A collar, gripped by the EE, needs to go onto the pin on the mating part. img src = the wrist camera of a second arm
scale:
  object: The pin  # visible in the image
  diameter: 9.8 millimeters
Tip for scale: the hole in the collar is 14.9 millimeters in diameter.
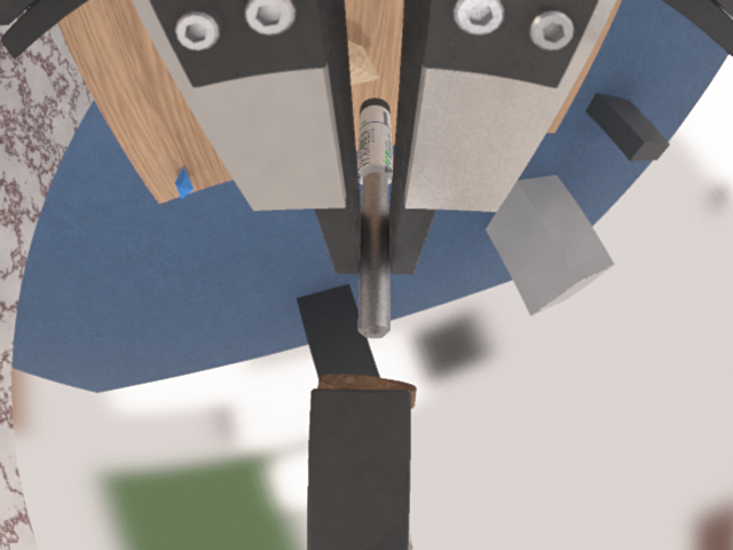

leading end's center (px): (367, 382)
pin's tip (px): (374, 336)
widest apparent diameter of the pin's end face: 19 px
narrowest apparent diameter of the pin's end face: 5 px
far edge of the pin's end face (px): (374, 338)
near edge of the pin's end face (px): (374, 334)
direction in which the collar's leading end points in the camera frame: [0.10, -0.98, 0.19]
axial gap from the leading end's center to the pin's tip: 14 mm

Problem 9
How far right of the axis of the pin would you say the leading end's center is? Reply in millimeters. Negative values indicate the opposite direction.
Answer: -2

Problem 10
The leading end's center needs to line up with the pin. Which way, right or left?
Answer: right

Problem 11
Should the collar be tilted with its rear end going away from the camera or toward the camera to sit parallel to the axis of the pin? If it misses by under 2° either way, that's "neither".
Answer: toward

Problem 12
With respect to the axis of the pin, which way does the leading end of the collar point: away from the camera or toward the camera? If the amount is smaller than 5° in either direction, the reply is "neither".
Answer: toward

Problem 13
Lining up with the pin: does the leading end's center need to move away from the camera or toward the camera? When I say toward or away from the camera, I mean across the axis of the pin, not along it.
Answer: away

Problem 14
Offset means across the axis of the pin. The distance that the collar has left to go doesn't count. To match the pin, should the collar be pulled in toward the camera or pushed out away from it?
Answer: Pushed out

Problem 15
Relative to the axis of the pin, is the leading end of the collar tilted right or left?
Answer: right
